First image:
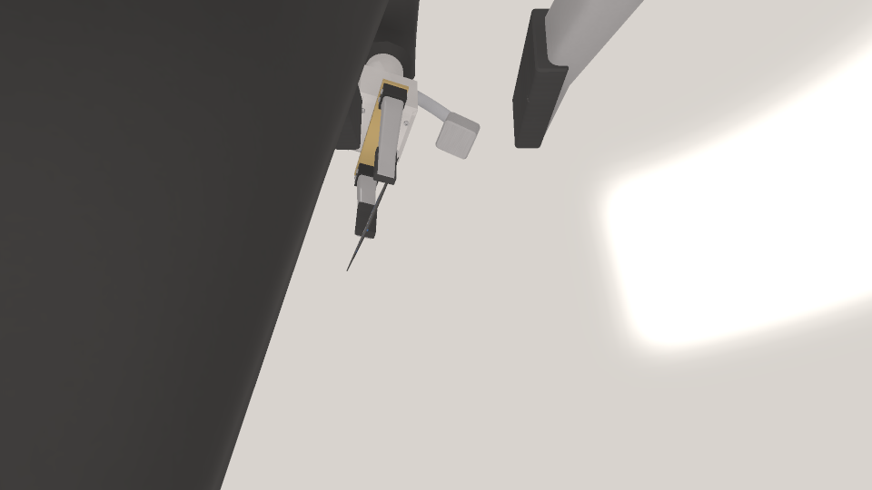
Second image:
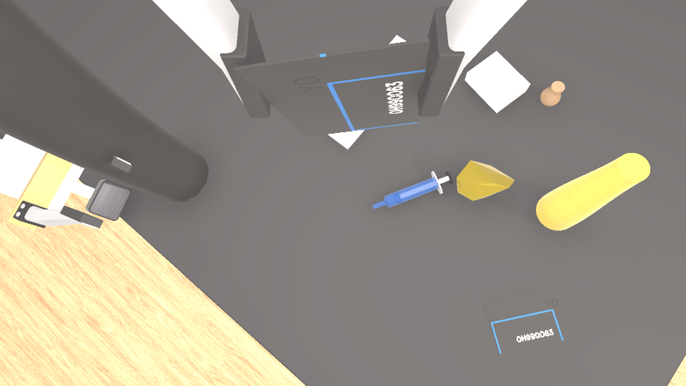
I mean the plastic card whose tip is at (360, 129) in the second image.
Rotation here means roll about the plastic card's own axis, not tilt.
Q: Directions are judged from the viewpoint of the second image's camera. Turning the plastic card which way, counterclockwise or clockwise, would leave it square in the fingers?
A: Clockwise
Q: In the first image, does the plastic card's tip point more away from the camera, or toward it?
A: Toward
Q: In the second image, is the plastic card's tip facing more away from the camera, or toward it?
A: Away
